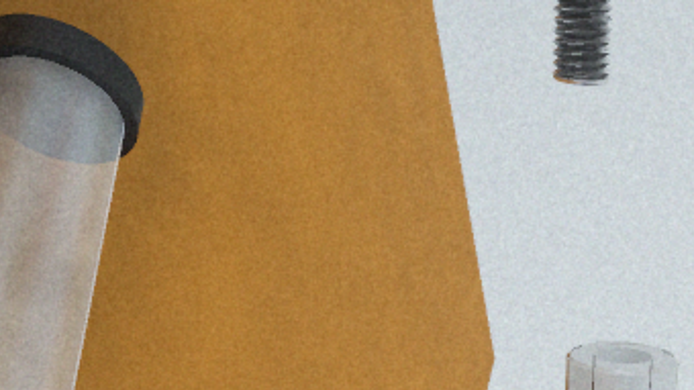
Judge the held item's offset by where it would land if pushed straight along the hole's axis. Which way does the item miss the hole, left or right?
left
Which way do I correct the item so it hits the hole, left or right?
right
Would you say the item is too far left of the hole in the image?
Yes
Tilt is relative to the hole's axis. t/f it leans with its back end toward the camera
true
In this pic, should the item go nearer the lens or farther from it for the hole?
Nearer
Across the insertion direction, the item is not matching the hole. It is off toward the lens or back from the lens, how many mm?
Back from the lens, 9.8 mm.
